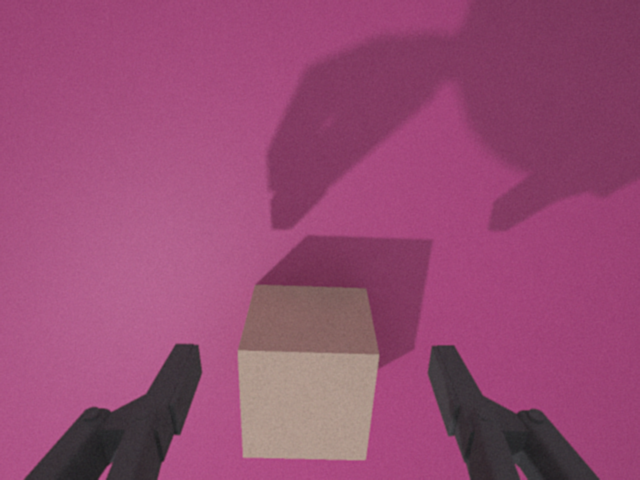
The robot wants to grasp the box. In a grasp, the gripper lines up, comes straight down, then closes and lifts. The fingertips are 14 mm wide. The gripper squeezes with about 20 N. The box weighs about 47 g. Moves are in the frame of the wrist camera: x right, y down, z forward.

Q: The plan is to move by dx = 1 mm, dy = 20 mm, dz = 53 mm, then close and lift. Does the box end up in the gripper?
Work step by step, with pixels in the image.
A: Open fingertips: (233, 368) and (404, 369)
Their height above the table: 22 mm
Way in: clear.
The fingers overlap it by 30 mm from their tips.
Width at the pads: 57 mm
Once gripped, the pads press on it head-on.
Weight: about 47 g
Center of mass: (307, 368), 4 mm horizontally from the middle of where it's gripped
The pads can hold that.
Answer: Yes.

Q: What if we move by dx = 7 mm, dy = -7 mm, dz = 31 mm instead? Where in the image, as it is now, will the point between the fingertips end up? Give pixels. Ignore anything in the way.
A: (331, 324)

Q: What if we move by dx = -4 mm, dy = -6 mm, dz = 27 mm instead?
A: (306, 327)

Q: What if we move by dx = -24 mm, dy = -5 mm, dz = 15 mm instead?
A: (258, 336)

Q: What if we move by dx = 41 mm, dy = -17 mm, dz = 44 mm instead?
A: (400, 297)
